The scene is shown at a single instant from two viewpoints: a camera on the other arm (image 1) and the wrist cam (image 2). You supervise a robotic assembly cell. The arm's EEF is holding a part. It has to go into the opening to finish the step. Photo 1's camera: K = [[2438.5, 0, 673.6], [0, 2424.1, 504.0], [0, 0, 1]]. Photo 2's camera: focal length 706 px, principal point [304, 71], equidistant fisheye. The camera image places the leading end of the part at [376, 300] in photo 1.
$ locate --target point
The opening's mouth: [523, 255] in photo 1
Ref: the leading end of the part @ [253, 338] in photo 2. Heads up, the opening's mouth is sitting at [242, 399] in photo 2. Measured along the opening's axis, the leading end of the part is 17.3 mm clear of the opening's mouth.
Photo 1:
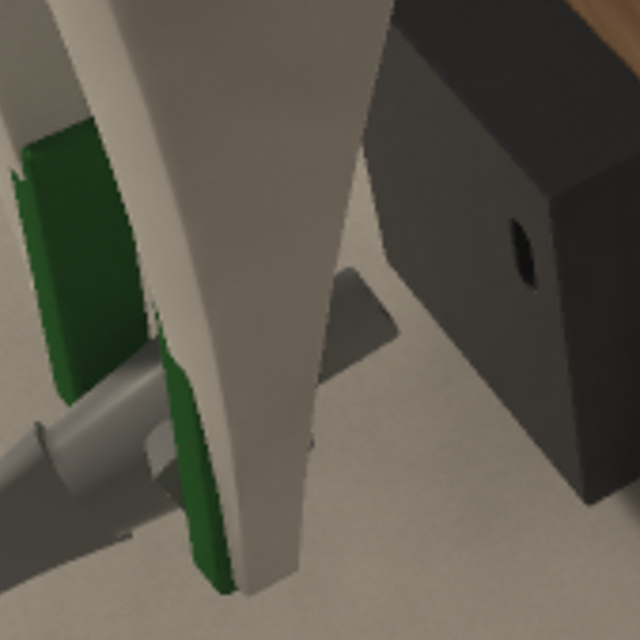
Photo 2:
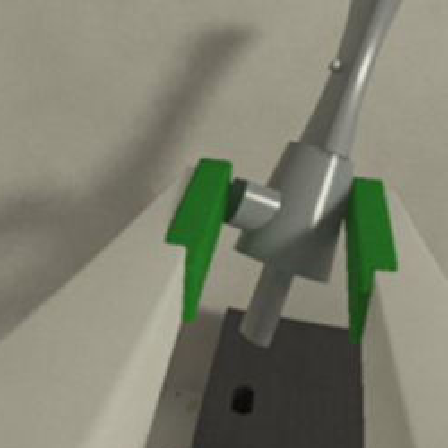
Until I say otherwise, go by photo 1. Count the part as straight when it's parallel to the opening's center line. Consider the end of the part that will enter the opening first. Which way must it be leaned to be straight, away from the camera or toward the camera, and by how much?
Away from the camera, 21°

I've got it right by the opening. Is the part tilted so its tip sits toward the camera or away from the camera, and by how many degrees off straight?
Tip toward the camera, 21°
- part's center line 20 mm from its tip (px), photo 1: [211, 402]

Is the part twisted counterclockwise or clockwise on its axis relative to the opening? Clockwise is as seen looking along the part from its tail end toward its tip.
counterclockwise

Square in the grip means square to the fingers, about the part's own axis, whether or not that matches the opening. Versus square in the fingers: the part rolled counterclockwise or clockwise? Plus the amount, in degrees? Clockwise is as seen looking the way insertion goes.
20 deg counterclockwise
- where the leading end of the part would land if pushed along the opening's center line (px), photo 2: [239, 413]
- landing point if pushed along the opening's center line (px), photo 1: [519, 224]

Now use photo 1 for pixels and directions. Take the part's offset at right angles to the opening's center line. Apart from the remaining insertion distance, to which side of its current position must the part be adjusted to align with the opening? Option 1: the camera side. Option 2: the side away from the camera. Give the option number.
2

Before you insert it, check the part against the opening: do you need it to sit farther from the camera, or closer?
Farther
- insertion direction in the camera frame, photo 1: [0.83, -0.48, 0.29]
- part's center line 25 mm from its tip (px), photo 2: [301, 208]

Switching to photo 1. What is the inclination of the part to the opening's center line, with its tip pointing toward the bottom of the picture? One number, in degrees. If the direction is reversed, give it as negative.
-4

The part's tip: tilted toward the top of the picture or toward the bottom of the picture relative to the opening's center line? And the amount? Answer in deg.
4 deg up
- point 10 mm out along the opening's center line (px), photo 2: [250, 357]

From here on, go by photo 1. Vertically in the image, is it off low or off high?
High

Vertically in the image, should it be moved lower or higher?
Lower
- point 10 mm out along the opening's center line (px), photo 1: [442, 298]

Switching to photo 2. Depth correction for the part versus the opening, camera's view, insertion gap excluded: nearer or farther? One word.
farther
